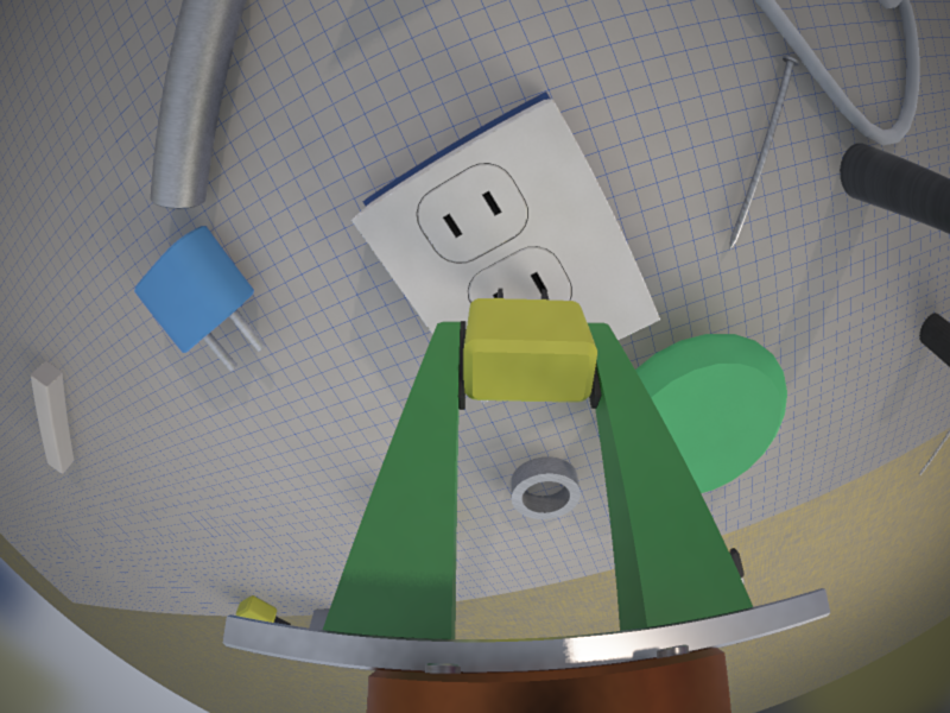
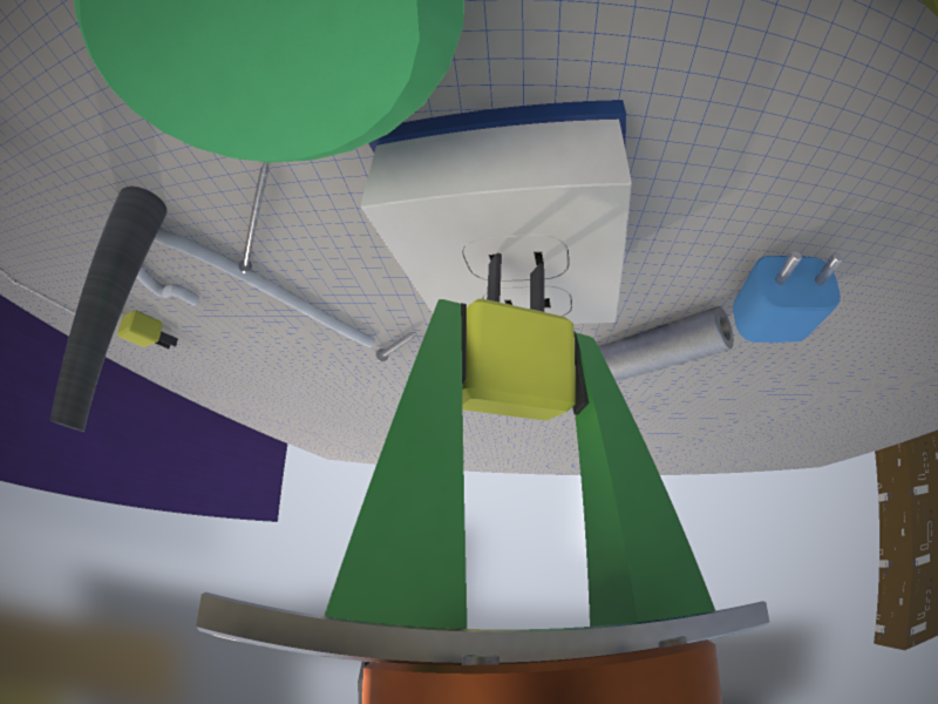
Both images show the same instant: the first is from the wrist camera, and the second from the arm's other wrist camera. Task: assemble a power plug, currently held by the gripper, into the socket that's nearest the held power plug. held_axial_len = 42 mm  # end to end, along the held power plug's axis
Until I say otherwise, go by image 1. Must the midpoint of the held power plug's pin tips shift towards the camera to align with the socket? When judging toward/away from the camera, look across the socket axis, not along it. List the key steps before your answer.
Image 1: leading end at [521, 298], socket at [520, 293]
Image 2: leading end at [516, 263], socket at [516, 259]
Let g be the gap along the axis, d the offset away from image 1's camera, and s the offset to the right in image 1
s ≈ 0.3 mm
In image 1 it looks 1.5 mm out along the axis: 0.4 g + 0.92 d = 1.5
In image 2 it looks 0.9 mm out along the axis: 0.84 g - 0.53 d - 0.13 s = 0.9
Solving: g = 1.7 mm, d = 0.9 mm
Answer: Yes
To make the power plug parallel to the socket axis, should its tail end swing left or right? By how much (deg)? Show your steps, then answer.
Leading end at [521, 298]
30 mm back along its center line: [527, 349]
If it were straight, that would be at [527, 349]
The difference has a component of 0.5 px left
At about 4.23 px/mm, that's 0.5 / 4.23 = 0.1 mm
Its tail end leans asin(0.1 / 30) = 0° that way
Answer: 0°
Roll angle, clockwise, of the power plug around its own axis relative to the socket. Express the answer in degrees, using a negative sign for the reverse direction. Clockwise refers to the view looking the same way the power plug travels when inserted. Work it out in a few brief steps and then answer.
Across its leading end, its midline runs from [497, 297] to [545, 298]
Matched to the socket, that would run from [500, 308] to [543, 287]
So it's rolled about 31° clockwise
Answer: 31
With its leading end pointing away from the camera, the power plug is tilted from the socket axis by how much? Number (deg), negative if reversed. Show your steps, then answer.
If it were straight, the power plug would be seen about 24° from end-on
It's seen about 24° from end-on
Its tail end leans 24 - 24 = 0°
Answer: 0
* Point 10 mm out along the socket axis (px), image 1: [521, 307]
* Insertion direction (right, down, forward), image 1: [0.04, -0.52, 0.86]
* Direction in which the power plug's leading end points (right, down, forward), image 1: [0.05, -0.51, 0.86]
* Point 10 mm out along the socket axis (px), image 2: [516, 290]
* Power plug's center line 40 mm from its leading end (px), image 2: [512, 403]
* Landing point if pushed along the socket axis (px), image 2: [516, 257]
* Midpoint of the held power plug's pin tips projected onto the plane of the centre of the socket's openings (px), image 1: [521, 295]
